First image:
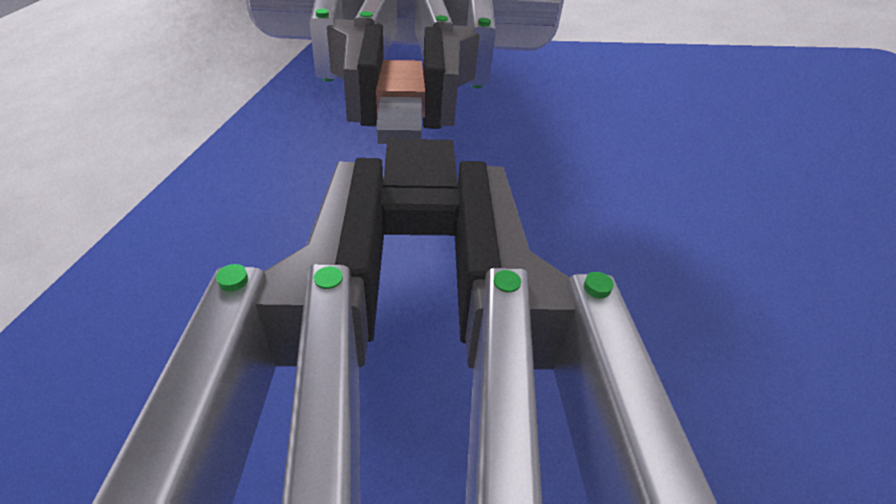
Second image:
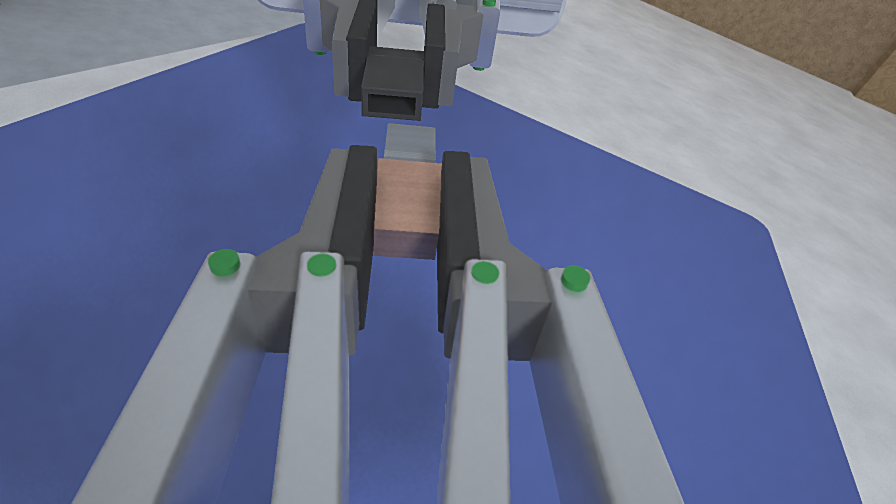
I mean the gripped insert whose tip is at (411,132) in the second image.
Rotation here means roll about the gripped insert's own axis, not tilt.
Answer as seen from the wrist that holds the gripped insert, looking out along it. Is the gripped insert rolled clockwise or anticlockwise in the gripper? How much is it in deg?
clockwise, 2°
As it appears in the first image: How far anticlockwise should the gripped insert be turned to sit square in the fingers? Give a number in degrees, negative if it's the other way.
-2
